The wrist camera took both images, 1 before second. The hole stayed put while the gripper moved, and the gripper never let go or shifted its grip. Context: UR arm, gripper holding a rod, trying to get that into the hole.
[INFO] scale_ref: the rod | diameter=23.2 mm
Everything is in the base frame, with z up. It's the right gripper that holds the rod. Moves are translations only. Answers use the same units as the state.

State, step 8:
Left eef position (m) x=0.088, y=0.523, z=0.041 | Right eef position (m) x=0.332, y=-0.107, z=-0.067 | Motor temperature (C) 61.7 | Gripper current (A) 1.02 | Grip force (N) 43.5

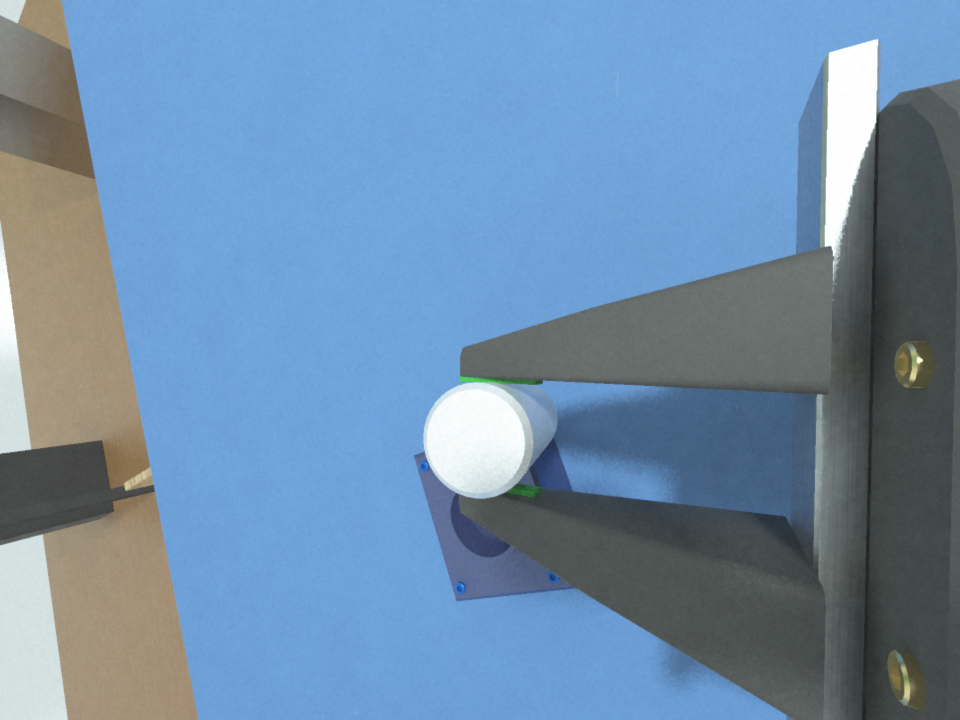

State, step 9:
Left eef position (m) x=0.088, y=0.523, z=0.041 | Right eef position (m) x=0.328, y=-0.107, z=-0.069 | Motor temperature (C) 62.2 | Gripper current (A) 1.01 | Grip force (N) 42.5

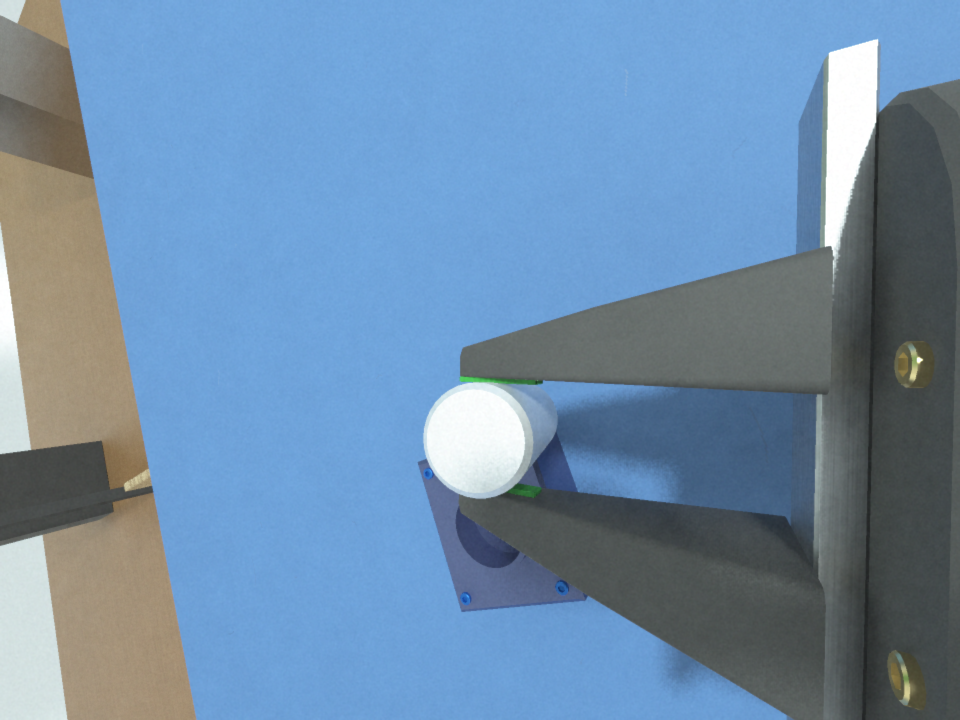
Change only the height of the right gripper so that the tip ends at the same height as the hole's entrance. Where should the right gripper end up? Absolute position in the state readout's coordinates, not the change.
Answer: x=0.328, y=-0.107, z=-0.071
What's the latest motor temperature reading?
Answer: 62.2 C
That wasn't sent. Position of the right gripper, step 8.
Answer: x=0.332, y=-0.107, z=-0.067
